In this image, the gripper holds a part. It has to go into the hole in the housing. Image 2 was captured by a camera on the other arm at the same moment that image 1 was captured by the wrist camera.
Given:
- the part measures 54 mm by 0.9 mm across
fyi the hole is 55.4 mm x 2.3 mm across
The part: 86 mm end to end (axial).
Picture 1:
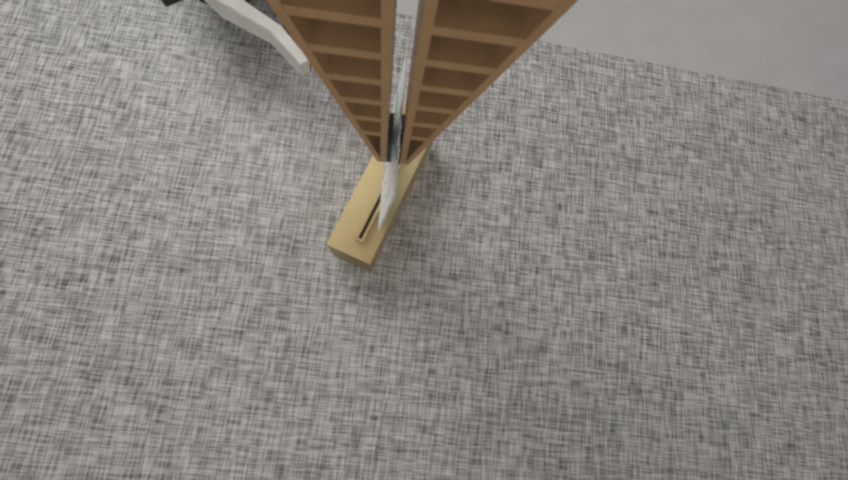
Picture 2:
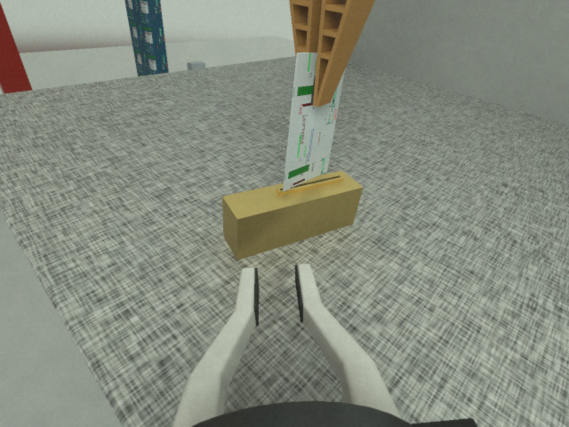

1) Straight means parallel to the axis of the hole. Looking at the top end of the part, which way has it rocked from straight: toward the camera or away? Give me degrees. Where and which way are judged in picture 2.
Away from the camera, 7°
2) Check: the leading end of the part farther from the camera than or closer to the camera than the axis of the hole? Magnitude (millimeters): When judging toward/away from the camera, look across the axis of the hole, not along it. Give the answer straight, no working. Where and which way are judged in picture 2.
5.1 mm closer
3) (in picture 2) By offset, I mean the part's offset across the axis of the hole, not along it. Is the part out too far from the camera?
No
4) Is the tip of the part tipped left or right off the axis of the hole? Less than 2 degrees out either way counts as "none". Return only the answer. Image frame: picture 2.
none
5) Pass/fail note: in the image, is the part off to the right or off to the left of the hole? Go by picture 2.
Off to the left
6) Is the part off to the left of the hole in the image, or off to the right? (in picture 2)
It's off to the left.
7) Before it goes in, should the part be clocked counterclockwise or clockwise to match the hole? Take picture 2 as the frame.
clockwise
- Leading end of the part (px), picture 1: (382, 185)
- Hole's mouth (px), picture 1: (380, 197)
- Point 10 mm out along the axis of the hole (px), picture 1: (380, 192)
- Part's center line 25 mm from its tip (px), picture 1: (386, 172)
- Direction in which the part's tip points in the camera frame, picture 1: [-0.18, 0.12, 0.98]
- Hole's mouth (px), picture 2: (311, 182)
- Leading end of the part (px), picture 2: (306, 180)
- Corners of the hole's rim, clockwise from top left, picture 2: (279, 189), (339, 175), (341, 176), (280, 190)
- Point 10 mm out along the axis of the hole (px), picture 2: (313, 171)
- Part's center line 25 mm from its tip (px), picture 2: (311, 148)
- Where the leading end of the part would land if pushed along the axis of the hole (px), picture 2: (305, 185)
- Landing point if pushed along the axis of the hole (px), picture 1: (382, 187)
